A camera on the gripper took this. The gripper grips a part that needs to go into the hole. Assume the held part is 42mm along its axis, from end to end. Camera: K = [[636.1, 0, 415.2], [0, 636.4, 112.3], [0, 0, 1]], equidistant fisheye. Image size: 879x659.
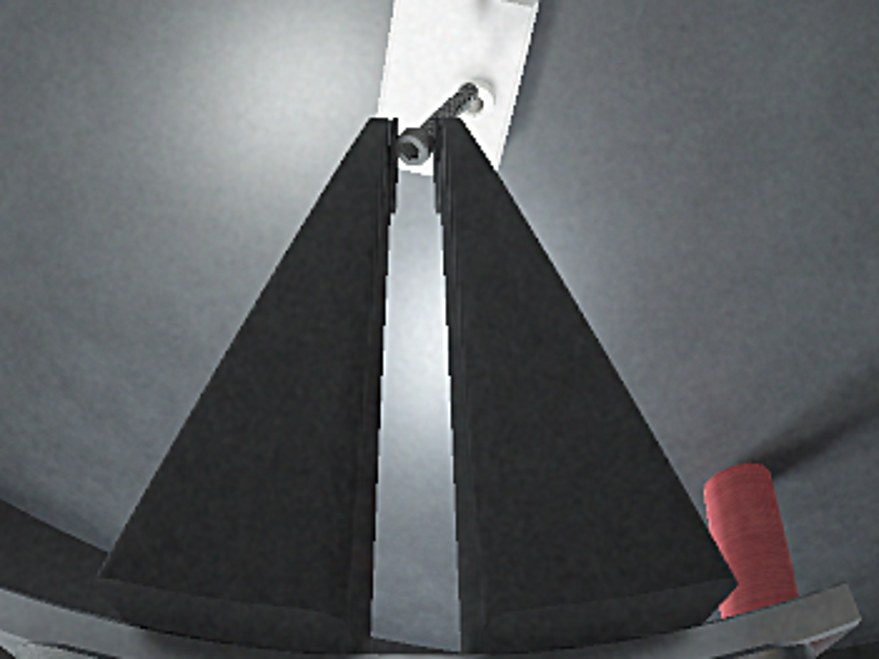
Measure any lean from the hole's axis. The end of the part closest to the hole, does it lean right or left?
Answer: It leans right.
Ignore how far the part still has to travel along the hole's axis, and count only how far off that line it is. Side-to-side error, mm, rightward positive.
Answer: -1.8 mm
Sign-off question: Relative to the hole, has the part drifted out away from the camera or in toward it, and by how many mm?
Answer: In toward the camera, 8.7 mm
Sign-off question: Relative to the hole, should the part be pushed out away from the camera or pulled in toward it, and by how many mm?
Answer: Out away from the camera, 8.7 mm
